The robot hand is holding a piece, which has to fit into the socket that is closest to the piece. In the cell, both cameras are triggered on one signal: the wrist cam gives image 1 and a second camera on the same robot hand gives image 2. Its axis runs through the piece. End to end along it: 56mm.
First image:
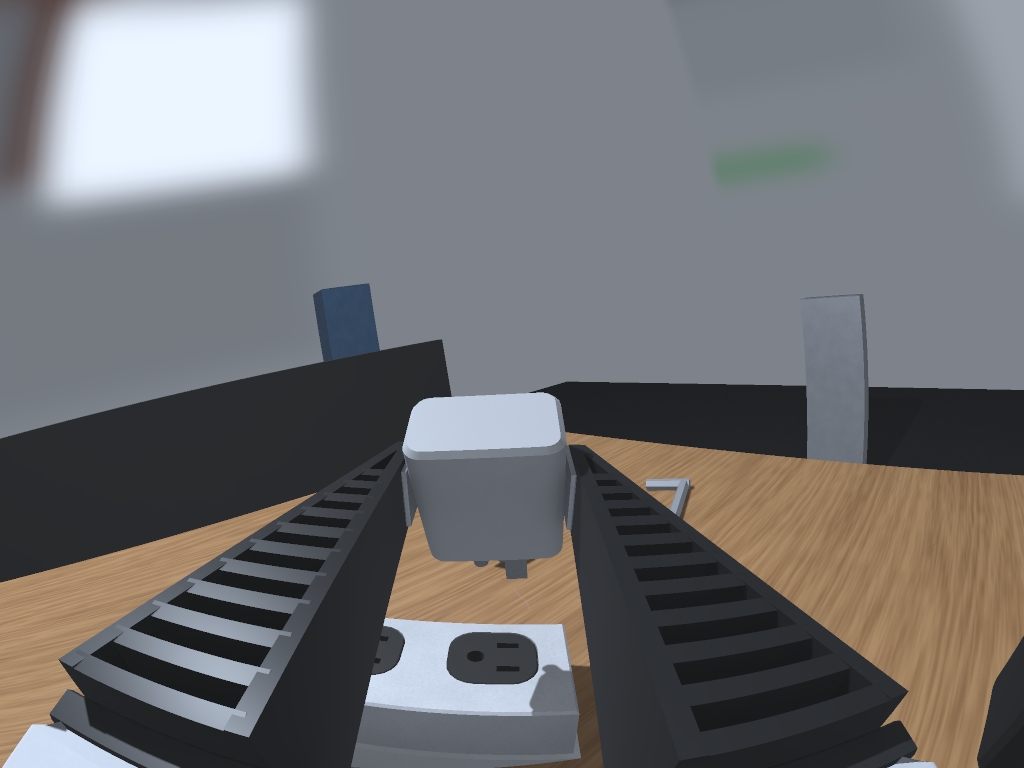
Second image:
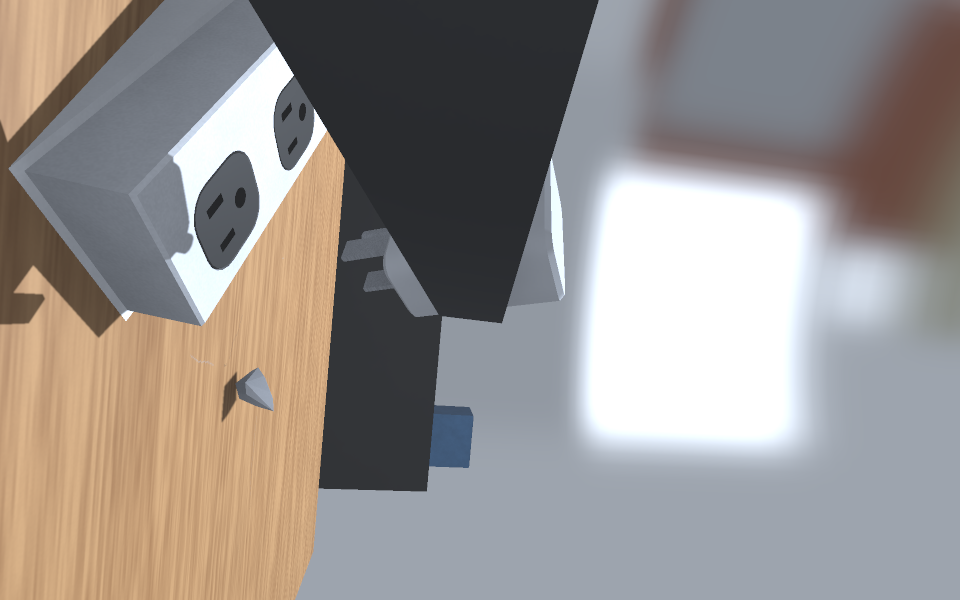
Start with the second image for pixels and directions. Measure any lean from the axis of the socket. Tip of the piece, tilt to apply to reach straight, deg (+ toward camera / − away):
17.3°

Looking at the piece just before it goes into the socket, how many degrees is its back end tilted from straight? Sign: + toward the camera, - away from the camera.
+17.3°

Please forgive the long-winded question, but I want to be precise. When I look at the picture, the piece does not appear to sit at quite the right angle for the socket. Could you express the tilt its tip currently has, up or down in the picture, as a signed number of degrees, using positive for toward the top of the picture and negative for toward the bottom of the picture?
-19.6°

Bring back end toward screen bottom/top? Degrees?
Toward screen bottom, 19.6°

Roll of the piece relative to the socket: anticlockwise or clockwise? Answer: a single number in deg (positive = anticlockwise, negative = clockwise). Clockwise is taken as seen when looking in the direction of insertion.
0.0

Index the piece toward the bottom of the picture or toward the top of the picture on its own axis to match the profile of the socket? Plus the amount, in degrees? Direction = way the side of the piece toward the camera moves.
0.0°

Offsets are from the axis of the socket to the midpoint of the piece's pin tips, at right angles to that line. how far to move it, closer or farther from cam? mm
closer, 1.0 mm

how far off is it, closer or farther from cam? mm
farther, 1.0 mm
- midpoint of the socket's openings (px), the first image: [492, 656]
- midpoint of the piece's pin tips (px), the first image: [500, 561]
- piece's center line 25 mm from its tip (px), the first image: [493, 509]
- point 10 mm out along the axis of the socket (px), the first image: [492, 634]
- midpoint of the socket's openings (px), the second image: [230, 211]
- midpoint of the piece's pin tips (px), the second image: [359, 254]
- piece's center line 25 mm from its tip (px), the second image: [441, 241]
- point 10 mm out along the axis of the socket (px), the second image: [266, 219]
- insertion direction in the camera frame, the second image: [-0.98, -0.22, -0.03]
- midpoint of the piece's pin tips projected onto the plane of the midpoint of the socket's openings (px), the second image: [230, 225]
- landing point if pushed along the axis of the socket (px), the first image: [499, 650]
